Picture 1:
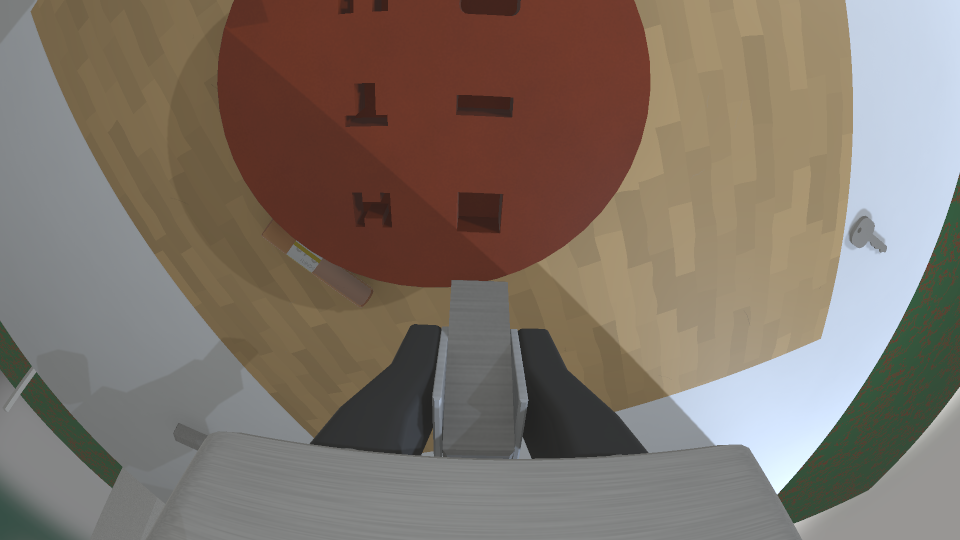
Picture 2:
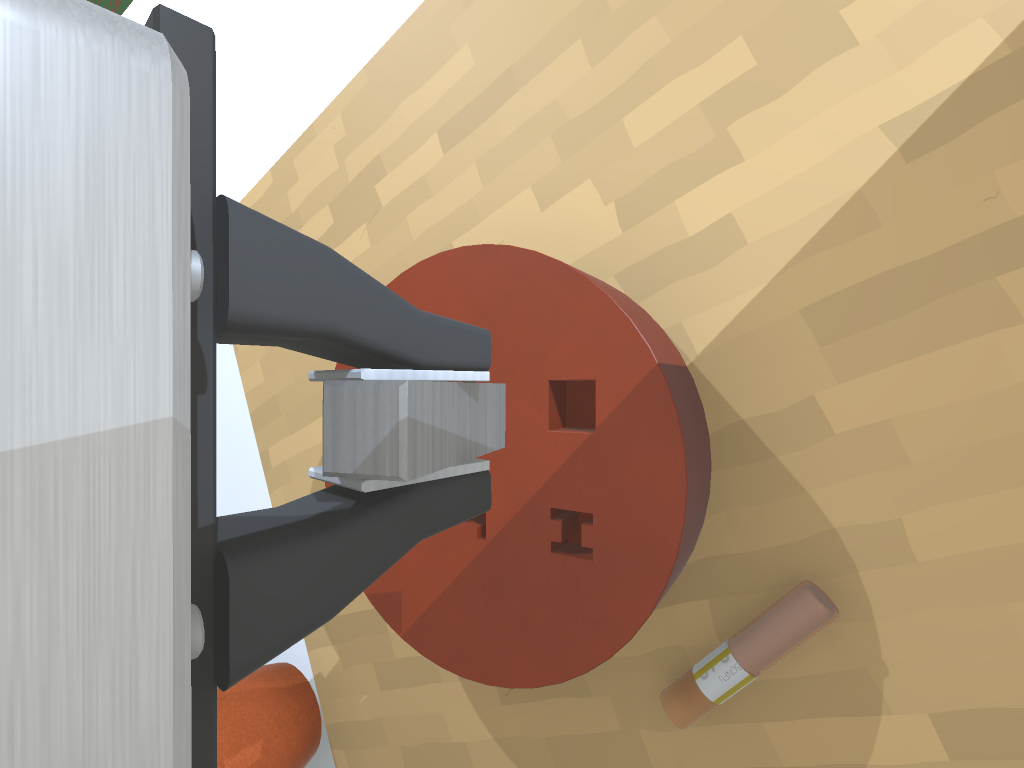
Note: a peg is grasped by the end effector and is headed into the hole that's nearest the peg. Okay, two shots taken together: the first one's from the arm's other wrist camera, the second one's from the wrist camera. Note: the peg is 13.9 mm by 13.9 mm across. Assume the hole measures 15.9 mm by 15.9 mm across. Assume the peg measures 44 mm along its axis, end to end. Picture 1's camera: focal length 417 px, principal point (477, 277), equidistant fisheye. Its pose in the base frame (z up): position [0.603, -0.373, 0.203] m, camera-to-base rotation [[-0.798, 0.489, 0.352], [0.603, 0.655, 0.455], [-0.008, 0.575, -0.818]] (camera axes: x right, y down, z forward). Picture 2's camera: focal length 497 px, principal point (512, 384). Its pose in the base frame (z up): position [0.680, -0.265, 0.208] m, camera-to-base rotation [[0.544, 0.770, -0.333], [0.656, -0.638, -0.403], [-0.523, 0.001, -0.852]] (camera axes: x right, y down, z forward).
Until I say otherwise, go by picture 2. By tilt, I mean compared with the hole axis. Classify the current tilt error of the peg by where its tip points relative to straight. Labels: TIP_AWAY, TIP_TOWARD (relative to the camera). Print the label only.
TIP_AWAY

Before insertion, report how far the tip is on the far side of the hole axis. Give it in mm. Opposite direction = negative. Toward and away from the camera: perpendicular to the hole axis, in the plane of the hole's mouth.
+0.4
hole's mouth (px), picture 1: (479, 213)
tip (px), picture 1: (478, 295)
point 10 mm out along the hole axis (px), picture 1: (479, 226)
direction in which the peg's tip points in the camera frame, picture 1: [0.01, -0.76, 0.66]
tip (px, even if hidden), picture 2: (477, 414)
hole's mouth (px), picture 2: (571, 406)
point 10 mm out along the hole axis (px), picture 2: (556, 407)
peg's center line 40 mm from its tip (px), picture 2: (377, 427)
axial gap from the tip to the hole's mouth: 49.2 mm
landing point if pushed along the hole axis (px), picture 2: (569, 406)
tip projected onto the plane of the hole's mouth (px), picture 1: (479, 212)

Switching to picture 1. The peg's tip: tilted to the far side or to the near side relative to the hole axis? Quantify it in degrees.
near side, 14 deg
